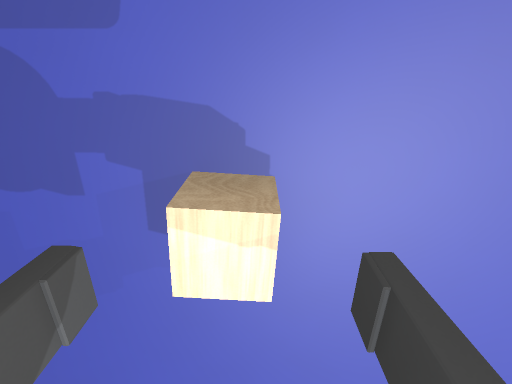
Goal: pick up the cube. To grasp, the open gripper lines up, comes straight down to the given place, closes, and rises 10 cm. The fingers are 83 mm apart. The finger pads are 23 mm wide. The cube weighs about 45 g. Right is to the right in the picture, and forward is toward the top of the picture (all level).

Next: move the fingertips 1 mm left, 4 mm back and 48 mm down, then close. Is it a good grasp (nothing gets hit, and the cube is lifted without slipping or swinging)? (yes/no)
yes
